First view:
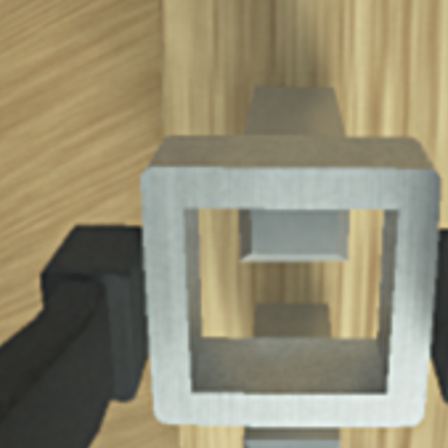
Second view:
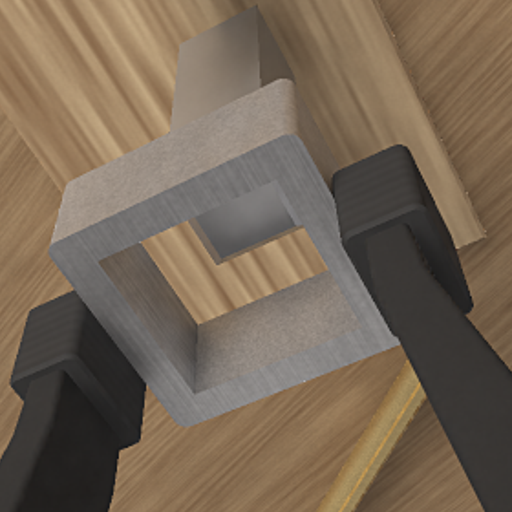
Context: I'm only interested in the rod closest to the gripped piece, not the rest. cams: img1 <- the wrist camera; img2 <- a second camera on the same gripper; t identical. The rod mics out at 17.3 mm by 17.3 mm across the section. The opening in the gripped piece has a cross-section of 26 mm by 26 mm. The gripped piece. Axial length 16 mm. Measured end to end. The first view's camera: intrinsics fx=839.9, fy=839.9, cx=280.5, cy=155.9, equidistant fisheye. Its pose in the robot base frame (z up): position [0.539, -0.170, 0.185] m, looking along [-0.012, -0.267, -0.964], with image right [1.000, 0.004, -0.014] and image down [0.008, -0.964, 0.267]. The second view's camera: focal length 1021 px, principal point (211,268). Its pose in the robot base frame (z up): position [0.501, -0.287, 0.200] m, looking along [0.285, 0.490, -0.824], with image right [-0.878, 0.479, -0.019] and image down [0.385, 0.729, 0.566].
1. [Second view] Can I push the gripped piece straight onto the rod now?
Yes. It's lined up and straight, so guide it straight on.
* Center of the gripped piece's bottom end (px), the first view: (290,257)
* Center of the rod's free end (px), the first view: (294,213)
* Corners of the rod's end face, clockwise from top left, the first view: (250,172), (338,172), (336,254), (251,253)
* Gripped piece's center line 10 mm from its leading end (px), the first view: (290,286)
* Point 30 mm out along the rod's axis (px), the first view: (294,296)
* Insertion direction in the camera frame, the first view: [0.01, -0.27, 0.96]
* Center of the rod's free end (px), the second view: (238,210)
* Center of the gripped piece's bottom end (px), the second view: (232,229)
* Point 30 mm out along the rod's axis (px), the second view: (239,329)
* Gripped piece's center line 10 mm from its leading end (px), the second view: (232,268)
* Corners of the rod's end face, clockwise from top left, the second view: (180,195), (257,159), (296,225), (221,258)
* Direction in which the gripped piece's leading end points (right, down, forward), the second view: [0.02, -0.57, 0.82]
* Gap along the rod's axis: 10 mm
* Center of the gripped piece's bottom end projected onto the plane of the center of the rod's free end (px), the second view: (232,194)
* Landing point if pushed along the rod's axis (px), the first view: (290,232)
